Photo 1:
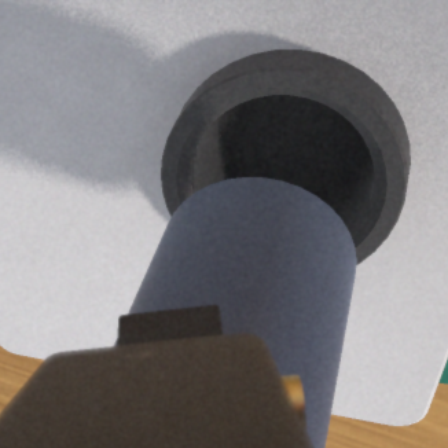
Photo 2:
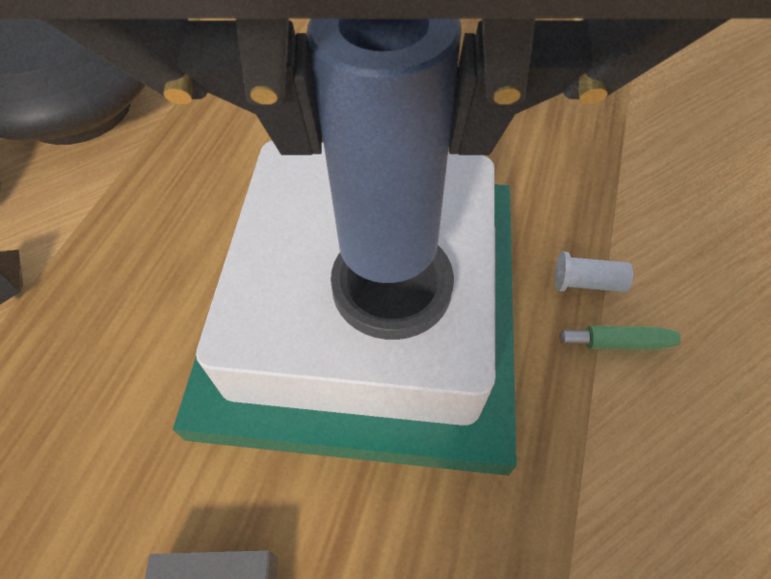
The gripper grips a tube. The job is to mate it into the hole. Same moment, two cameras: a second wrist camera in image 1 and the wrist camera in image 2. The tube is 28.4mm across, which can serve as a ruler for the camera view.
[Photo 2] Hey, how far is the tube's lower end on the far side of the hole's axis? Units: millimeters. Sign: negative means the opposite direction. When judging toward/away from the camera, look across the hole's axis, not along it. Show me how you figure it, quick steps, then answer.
Photo 2: tip at (388, 241), hole at (392, 275)
Photo 1: tip at (255, 262), hole at (276, 189)
Let g be the gap along the axis, d the offset away from photo 2's camera, and s the offset to the right in photo 2
s ≈ -1.3 mm
In photo 2 it looks 9.8 mm out along the axis: 0.55 g + 0.83 d + 0.01 s = 9.8
In photo 1 it looks 0.4 mm across the axis (right is positive): -0.96 d - 0.26 s = 0.4
Solving: g = 17.9 mm, d = -0.1 mm
Answer: -0.1
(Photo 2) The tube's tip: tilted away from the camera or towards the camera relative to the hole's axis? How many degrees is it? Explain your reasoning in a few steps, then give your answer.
Tip at (388, 241)
50 mm back along its center line: (385, 96)
If it were straight, that would be at (389, 95)
The difference has a component of 1.0 px towards the camera
At about 3.17 px/mm, that's 1.0 / 3.17 = 0.3 mm
Its rear end leans asin(0.3 / 50) = 0° that way
Answer: 0 degrees
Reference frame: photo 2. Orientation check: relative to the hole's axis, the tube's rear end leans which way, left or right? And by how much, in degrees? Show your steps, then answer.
Tip at (388, 241)
50 mm back along its center line: (385, 96)
If it were straight, that would be at (389, 95)
The difference has a component of 4.1 px left
At about 4.81 px/mm, that's 4.1 / 4.81 = 0.9 mm
Its rear end leans asin(0.9 / 50) = 1° that way, so its tip points right
Answer: Left, 1 degree
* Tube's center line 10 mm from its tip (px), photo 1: (242, 306)
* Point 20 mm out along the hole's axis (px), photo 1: (252, 263)
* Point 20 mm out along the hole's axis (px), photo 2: (393, 236)
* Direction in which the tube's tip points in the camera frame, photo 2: [0.02, 0.52, 0.85]
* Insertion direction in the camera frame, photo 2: [0.00, 0.53, 0.85]
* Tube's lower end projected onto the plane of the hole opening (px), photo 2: (388, 275)
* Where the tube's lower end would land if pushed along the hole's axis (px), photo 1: (277, 196)
